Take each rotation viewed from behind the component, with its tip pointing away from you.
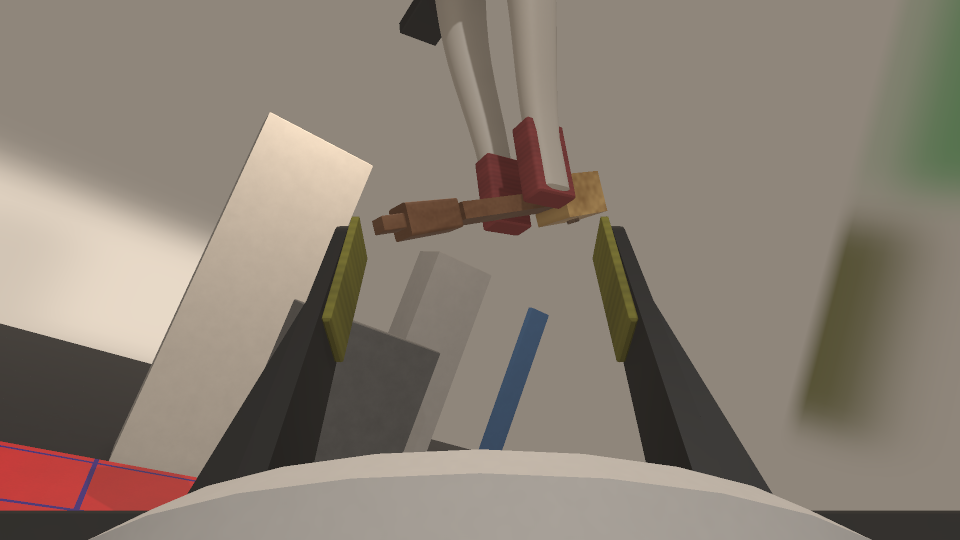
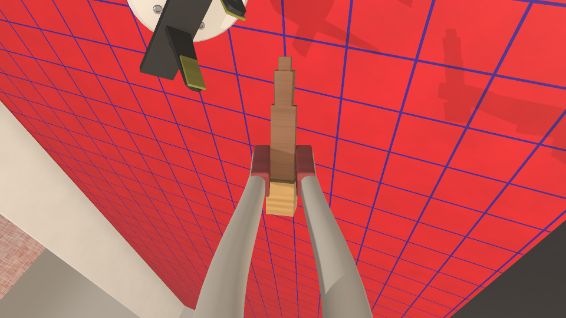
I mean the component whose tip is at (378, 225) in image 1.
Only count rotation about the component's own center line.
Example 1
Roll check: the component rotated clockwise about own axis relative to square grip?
no
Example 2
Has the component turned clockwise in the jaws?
no
